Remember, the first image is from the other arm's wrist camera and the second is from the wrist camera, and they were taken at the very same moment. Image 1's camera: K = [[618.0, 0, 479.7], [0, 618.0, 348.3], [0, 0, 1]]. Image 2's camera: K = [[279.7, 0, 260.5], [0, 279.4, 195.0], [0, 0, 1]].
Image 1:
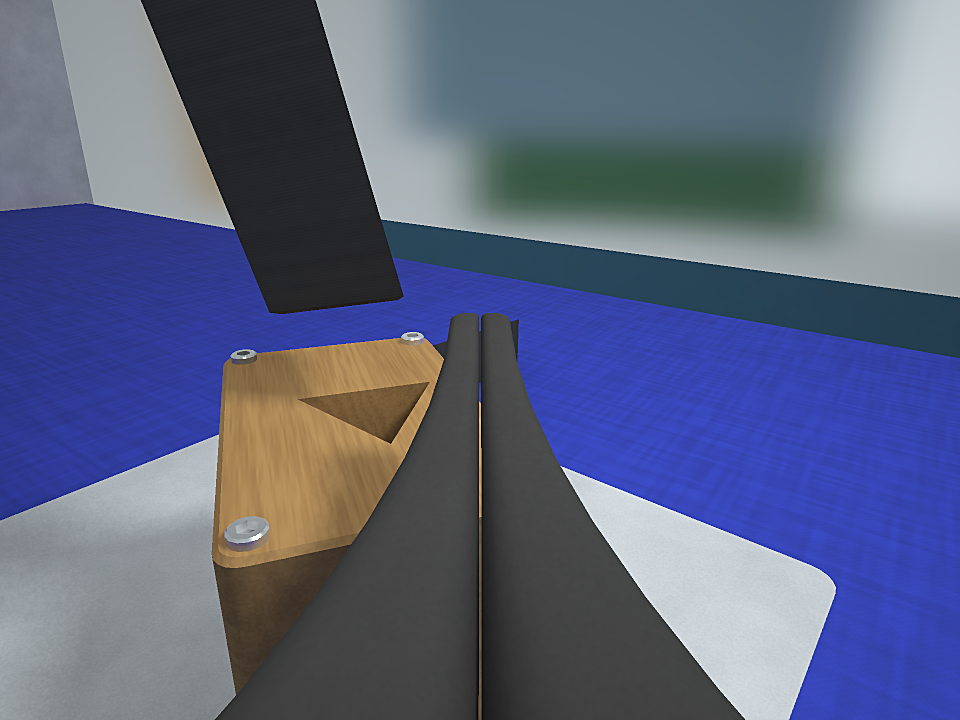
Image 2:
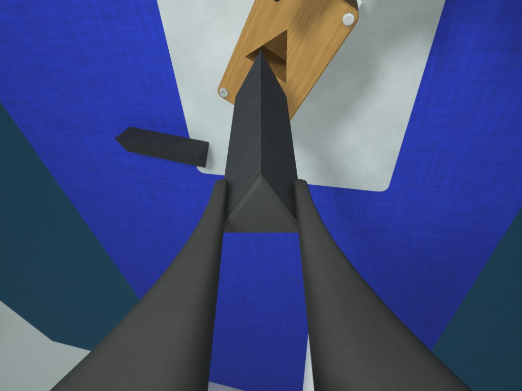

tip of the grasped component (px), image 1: (352, 291)
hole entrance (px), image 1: (373, 406)
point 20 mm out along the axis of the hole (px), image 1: (368, 324)
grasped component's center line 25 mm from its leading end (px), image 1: (315, 182)
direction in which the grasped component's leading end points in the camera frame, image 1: [0.21, 0.86, 0.45]
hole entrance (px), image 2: (272, 57)
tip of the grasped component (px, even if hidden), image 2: (261, 81)
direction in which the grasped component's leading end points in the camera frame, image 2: [0.00, -0.71, 0.70]
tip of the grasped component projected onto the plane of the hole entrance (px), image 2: (270, 68)
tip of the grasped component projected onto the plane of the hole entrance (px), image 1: (358, 395)
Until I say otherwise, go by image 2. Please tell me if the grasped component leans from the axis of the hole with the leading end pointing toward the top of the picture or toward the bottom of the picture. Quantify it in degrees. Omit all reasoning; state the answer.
4.9° up
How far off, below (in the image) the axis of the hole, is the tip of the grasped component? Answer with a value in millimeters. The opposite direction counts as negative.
+7.3
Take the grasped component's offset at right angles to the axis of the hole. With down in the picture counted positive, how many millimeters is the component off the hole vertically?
7.3 mm
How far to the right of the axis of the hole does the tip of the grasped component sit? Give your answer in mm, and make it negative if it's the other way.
-1.4
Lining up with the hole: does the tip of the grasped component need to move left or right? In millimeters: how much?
1.4 mm right
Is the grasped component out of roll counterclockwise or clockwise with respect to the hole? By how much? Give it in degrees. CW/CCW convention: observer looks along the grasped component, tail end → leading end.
27.5° counterclockwise
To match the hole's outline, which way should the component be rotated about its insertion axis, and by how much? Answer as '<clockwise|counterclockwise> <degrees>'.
clockwise 27.5
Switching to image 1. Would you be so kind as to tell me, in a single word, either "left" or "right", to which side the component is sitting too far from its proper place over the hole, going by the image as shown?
left
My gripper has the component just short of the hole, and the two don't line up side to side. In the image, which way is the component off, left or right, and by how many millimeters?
Left, 3.2 mm
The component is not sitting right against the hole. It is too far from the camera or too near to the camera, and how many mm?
Too far from the camera, by 6.7 mm.
